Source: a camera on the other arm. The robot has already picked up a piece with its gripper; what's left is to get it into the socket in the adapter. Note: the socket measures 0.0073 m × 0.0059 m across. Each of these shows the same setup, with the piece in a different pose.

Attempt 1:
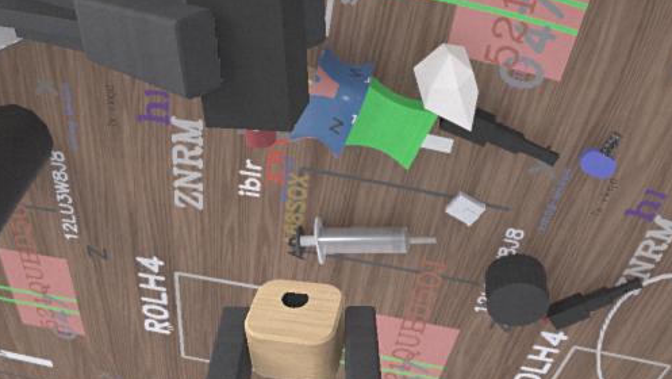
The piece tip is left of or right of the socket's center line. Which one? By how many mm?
Left, 4 mm
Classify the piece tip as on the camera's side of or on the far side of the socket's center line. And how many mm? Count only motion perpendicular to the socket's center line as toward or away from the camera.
Camera's side, 5 mm
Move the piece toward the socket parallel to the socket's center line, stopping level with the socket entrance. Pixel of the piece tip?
(282, 314)
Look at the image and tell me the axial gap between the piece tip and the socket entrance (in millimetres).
51 mm

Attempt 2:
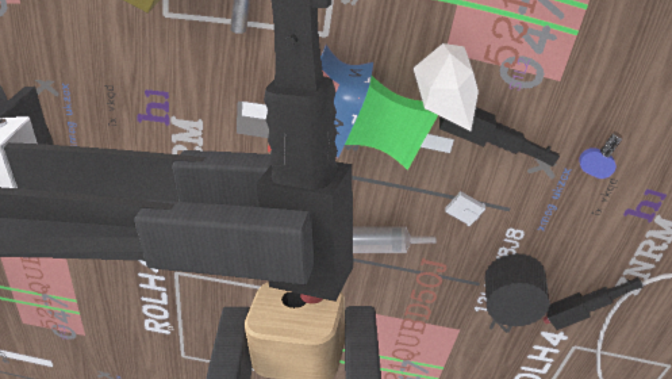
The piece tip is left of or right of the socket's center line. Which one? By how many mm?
Right, 5 mm
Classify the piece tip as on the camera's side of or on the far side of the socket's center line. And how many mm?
Camera's side, 1 mm
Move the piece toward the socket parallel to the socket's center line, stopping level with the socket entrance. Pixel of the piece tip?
(313, 300)
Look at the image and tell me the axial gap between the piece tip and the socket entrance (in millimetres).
2 mm

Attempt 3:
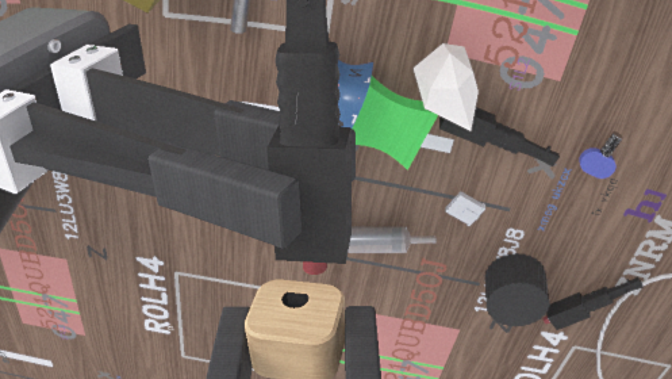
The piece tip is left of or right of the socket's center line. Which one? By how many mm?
Right, 6 mm
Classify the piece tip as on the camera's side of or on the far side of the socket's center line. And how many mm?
Far side, 5 mm
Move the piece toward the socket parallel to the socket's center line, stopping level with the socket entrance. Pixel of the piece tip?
(316, 283)
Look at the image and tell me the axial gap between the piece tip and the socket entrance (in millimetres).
5 mm

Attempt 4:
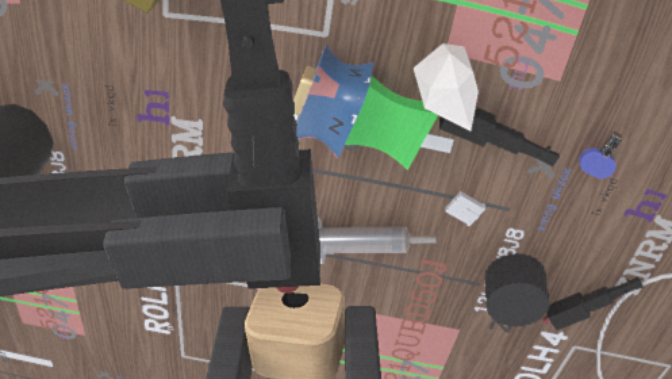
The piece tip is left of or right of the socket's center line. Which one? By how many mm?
Left, 2 mm
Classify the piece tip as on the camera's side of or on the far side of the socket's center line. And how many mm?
0 mm
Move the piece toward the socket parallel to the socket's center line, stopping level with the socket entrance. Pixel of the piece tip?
(289, 298)
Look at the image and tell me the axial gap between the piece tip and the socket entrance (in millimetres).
5 mm

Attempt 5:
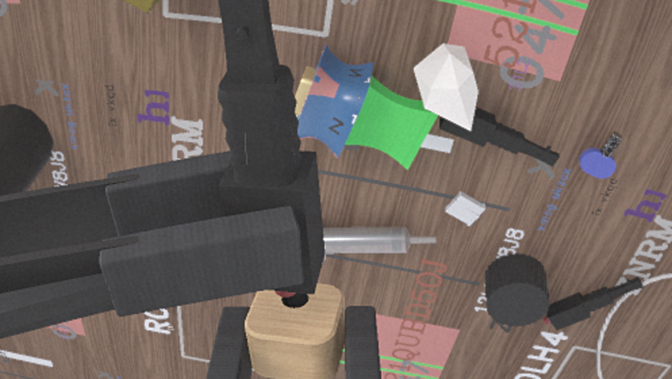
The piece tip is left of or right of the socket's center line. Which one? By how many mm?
Left, 2 mm
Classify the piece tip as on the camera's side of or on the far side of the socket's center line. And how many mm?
Camera's side, 5 mm
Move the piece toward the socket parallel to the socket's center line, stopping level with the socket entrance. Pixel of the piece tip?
(289, 312)
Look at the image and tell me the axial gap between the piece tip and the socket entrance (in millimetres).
9 mm

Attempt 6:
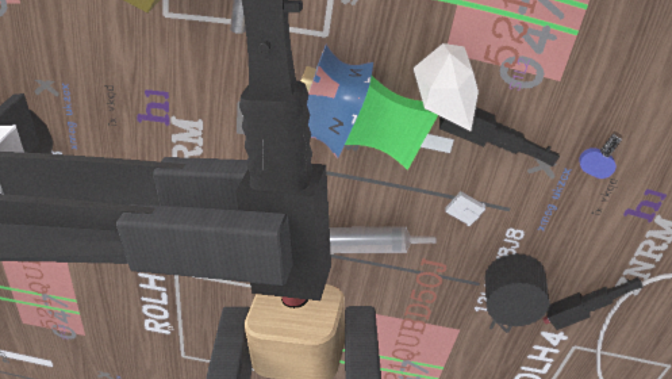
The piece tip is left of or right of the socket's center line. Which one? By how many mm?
0 mm
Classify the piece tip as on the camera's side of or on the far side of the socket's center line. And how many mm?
0 mm
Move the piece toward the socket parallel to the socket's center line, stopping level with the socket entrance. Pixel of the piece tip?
(294, 298)
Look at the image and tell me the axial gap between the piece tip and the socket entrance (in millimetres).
0 mm

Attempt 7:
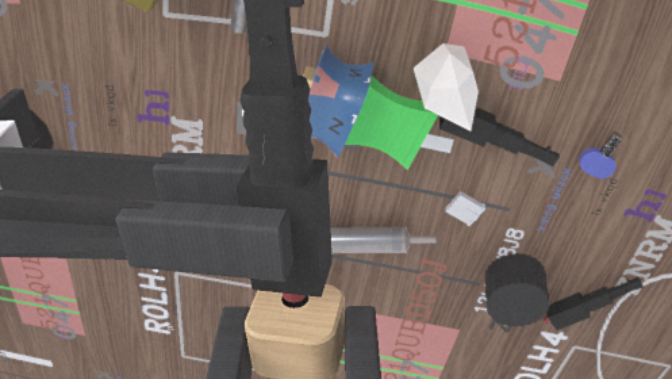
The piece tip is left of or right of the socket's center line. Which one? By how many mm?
0 mm
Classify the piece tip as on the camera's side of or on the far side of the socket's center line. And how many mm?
0 mm
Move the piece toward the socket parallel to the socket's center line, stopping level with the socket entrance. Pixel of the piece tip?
(295, 298)
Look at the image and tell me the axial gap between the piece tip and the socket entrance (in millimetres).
2 mm

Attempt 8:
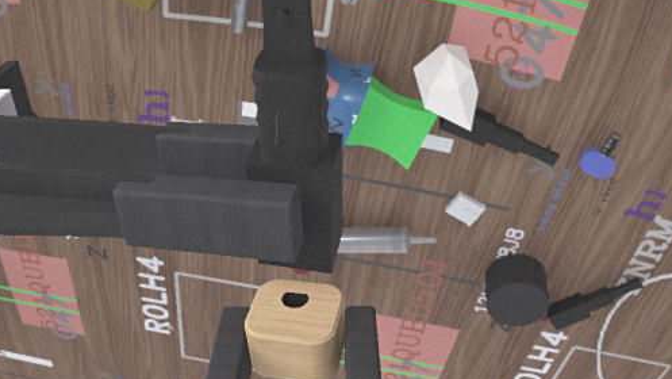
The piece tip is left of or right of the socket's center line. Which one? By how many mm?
Right, 3 mm
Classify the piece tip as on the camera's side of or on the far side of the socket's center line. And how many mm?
Camera's side, 1 mm
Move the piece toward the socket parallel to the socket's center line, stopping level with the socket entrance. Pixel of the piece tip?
(305, 299)
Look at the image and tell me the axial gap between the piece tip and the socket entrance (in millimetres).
12 mm
